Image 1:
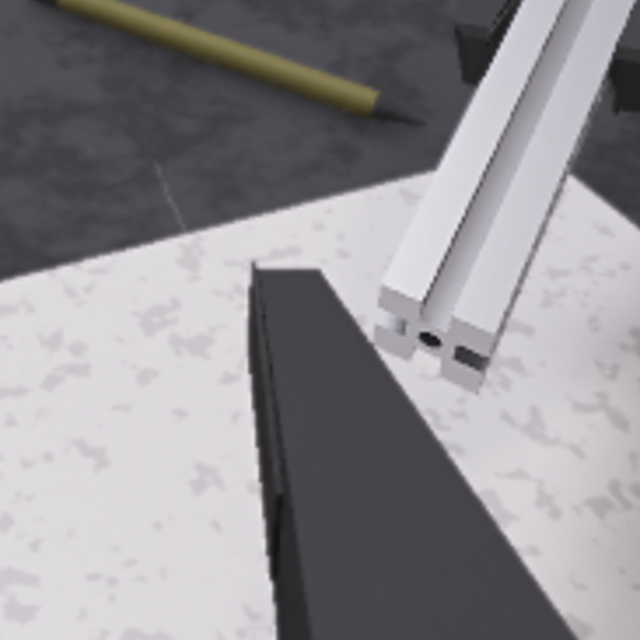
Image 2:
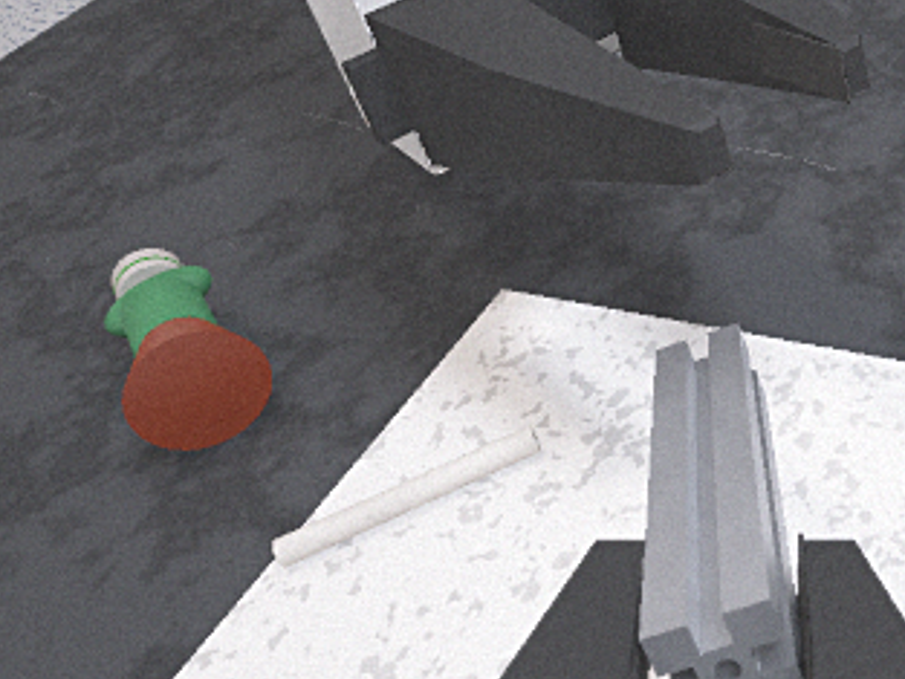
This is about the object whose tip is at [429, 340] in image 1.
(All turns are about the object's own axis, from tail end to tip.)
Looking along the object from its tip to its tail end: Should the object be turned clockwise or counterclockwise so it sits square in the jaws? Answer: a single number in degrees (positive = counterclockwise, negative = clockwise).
19
